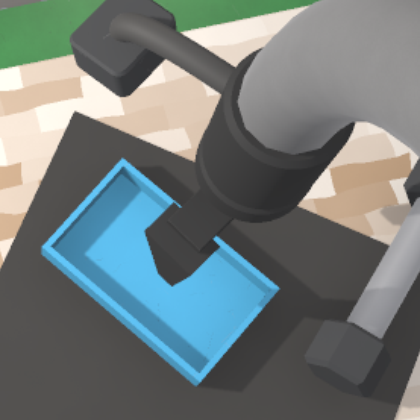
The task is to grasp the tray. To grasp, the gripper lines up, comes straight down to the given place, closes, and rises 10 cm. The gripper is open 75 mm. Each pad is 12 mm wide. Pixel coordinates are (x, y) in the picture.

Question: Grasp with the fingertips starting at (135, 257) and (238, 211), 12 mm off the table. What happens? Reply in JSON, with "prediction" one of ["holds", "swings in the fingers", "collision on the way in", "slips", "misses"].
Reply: {"prediction": "holds"}
